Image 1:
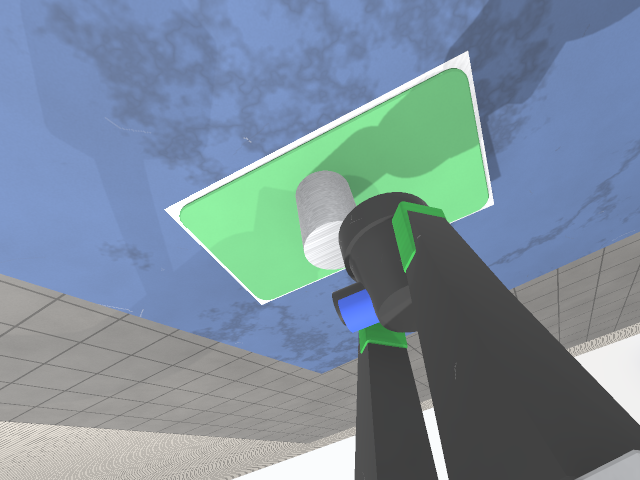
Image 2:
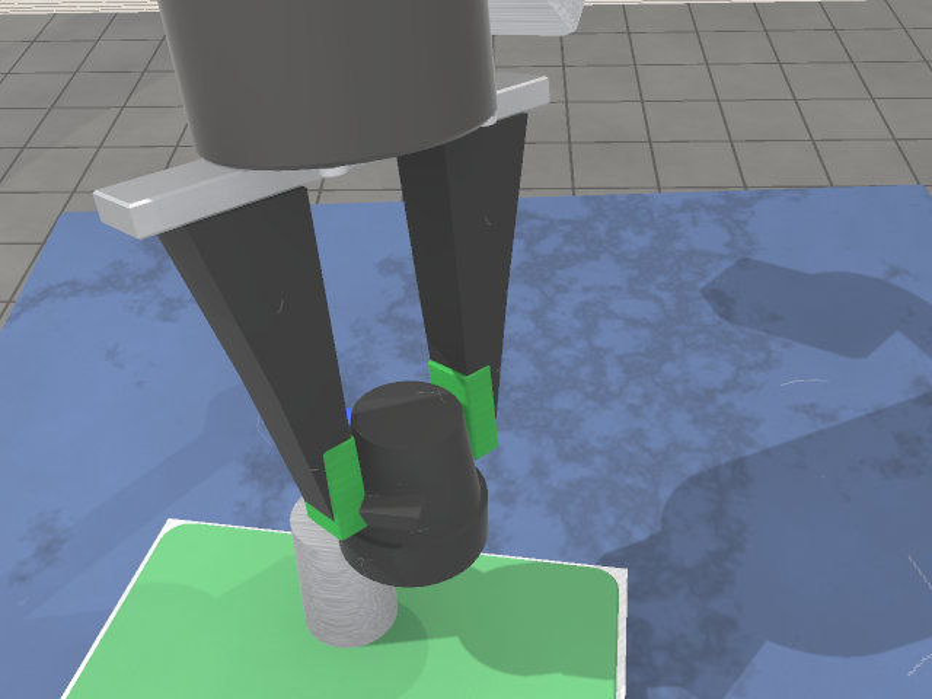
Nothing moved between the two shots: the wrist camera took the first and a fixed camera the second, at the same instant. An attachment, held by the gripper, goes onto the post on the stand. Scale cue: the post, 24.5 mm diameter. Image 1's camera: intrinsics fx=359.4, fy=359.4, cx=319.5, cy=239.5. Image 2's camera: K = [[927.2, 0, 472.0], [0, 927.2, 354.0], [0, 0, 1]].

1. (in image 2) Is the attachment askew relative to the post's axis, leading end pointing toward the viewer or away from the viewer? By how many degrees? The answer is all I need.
0°
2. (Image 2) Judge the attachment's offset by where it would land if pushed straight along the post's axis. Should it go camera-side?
No.
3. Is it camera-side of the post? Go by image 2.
Yes.
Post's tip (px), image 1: [336, 246]
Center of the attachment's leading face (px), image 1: [385, 231]
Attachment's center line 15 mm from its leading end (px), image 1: [397, 260]
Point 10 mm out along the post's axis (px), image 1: [341, 265]
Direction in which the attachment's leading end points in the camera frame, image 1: [-0.14, -0.65, 0.74]
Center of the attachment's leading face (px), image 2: [413, 531]
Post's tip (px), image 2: [340, 514]
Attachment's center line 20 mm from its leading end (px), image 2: [409, 467]
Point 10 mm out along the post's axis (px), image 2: [337, 483]
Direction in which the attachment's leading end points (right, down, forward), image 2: [0.00, 0.83, 0.56]
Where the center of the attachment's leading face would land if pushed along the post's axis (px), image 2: [413, 531]
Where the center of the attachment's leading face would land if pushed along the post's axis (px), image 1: [385, 231]
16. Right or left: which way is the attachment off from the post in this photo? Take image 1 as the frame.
It's off to the right.
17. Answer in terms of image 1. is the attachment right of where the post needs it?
yes
